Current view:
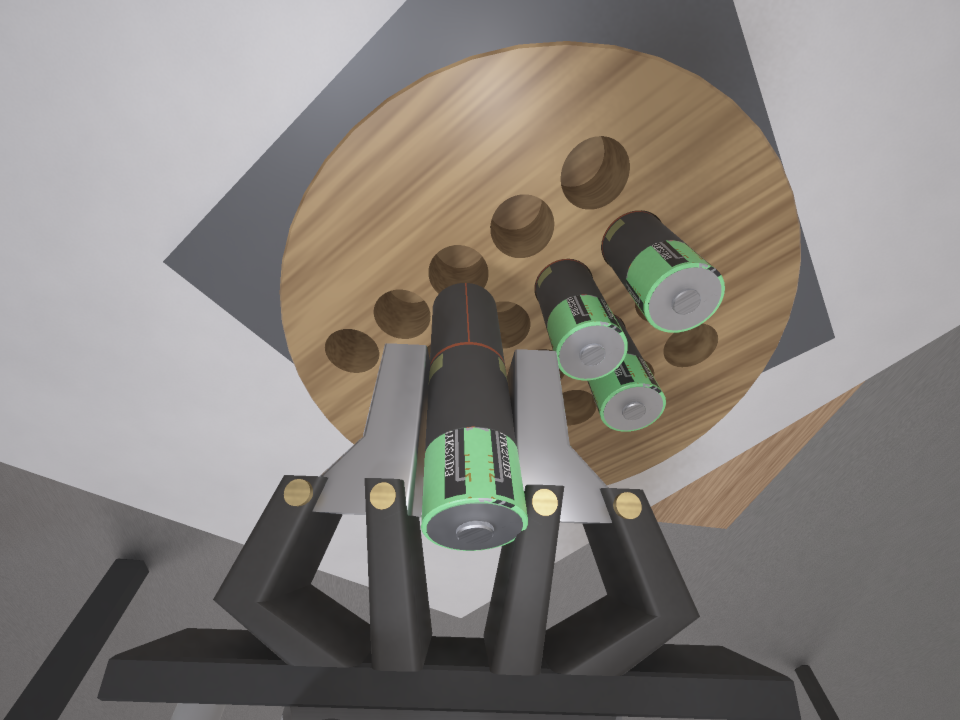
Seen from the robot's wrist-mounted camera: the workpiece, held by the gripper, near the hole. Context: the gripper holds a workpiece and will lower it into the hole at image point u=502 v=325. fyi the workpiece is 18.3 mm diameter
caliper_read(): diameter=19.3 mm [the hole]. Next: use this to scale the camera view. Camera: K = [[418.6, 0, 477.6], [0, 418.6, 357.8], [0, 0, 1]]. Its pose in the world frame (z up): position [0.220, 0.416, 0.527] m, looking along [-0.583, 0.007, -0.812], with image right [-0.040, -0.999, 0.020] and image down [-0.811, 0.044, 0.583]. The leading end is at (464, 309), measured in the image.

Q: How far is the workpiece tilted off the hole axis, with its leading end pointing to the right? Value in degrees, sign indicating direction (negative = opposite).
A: -1

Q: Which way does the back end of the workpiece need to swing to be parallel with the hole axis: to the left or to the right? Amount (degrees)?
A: Left, 1°

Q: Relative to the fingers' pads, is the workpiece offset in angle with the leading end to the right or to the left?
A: Left

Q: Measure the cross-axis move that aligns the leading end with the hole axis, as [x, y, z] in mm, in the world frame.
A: [-17.6, -12.1, 0.0]

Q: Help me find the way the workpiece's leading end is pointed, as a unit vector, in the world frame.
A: [0.10, 0.03, -0.99]

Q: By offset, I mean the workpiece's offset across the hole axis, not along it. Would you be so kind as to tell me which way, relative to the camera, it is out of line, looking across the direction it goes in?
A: Toward the camera

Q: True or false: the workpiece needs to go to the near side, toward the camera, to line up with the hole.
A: False

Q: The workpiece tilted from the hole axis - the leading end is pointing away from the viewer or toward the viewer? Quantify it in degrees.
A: Toward, 6°

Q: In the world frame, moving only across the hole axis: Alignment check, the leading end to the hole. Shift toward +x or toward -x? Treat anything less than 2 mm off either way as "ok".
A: -x

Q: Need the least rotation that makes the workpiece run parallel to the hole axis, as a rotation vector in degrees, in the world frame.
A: [-2, 6, 0]
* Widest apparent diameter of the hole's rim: 55 px
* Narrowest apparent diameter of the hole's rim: 47 px
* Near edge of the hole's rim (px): (501, 301)
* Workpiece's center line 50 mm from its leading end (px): (471, 455)
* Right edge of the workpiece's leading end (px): (496, 307)
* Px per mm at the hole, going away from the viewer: 2.5
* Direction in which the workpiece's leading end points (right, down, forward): [-0.05, -0.66, 0.75]
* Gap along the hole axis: 19.0 mm
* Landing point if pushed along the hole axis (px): (464, 281)
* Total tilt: 6°
